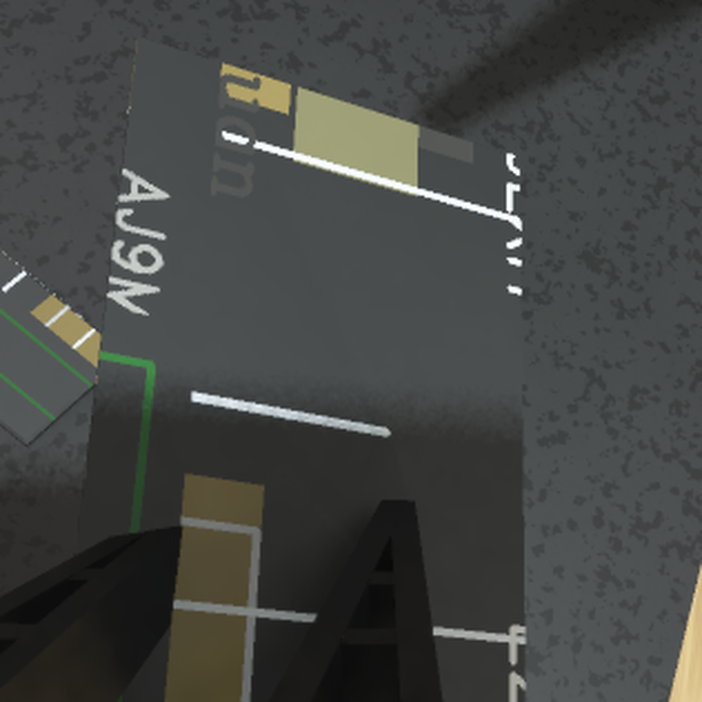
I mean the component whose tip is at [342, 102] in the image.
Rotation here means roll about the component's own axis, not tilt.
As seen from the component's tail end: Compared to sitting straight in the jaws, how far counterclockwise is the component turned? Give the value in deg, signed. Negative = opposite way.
-29.7
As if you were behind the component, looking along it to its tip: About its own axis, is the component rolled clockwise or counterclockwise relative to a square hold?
clockwise
